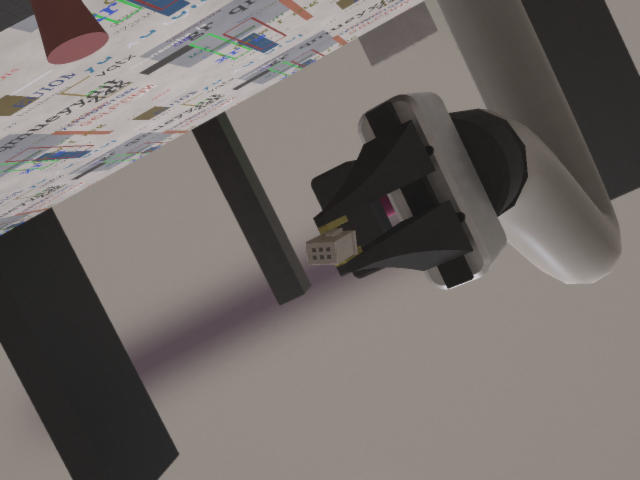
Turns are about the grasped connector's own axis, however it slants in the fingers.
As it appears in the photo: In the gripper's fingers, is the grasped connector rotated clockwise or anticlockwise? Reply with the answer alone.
clockwise
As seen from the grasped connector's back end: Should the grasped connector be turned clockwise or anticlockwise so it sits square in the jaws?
clockwise
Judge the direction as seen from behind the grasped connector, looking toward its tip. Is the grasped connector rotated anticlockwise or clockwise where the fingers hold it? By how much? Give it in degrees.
anticlockwise, 20°
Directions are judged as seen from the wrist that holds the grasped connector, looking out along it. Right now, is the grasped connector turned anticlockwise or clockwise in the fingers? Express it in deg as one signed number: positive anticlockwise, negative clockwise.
20
